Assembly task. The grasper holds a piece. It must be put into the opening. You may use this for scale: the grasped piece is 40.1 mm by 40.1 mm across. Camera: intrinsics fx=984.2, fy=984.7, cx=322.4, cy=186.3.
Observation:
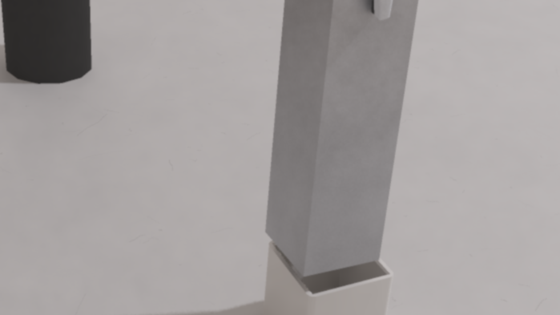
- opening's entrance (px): (330, 258)
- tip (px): (321, 245)
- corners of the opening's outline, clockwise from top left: (274, 243), (346, 227), (387, 273), (312, 292)
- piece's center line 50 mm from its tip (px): (332, 152)
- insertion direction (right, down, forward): [-0.10, 0.84, 0.54]
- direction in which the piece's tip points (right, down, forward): [-0.10, 0.87, 0.48]
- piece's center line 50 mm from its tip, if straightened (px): (332, 155)
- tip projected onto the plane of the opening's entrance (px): (319, 261)
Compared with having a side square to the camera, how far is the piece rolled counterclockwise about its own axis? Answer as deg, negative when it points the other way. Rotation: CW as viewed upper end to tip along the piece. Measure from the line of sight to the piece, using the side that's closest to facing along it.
32
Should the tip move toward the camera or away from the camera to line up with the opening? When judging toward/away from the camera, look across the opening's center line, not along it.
away
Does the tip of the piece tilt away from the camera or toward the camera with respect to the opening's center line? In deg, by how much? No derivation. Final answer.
toward, 4°
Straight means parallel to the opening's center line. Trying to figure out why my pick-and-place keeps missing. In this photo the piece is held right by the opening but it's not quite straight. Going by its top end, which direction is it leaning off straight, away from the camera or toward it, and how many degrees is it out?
Away from the camera, 4°
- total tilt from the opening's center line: 4°
